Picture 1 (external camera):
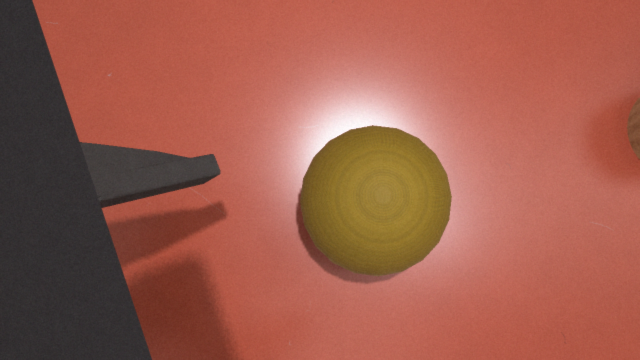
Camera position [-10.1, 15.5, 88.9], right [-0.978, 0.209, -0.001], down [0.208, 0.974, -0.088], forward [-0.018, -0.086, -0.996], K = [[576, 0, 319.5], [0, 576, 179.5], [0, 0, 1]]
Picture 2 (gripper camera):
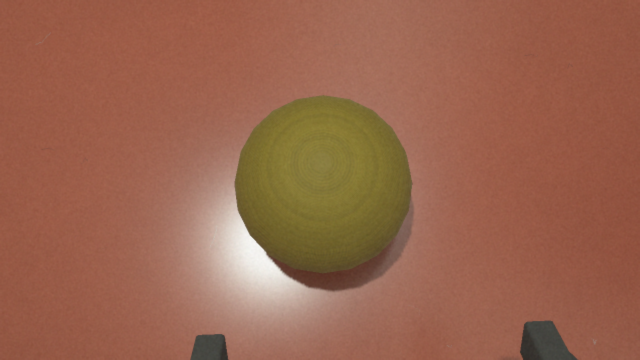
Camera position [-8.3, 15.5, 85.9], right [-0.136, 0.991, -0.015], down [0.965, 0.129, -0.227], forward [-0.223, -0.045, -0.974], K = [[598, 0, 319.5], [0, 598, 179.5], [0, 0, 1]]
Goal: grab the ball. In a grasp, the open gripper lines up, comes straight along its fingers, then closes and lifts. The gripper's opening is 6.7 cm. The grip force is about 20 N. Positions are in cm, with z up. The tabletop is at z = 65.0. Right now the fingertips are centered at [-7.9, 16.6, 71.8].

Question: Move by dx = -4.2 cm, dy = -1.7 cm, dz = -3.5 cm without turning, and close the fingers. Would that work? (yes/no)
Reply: yes
